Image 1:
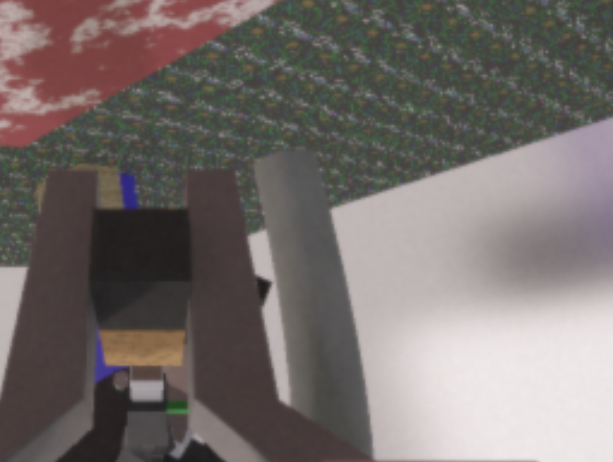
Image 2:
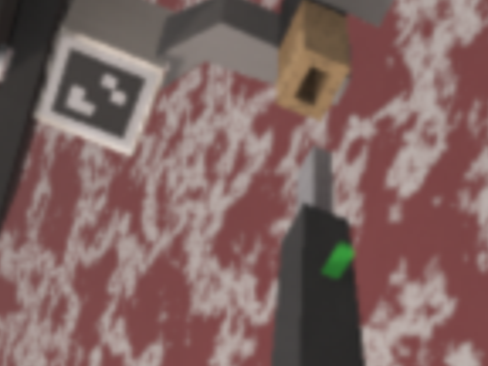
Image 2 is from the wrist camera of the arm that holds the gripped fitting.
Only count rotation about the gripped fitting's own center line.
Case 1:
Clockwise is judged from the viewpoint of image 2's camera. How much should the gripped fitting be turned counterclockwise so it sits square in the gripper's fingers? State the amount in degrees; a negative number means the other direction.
27
